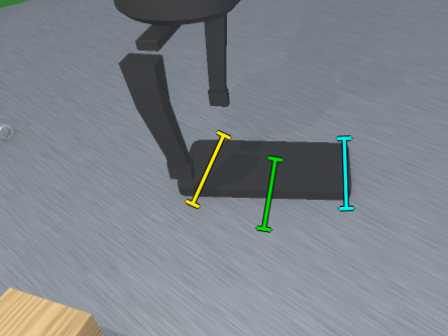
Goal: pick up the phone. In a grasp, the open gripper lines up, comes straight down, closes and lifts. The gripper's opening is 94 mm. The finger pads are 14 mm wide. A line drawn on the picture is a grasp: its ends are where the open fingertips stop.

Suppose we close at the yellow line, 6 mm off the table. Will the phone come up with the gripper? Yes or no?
Yes
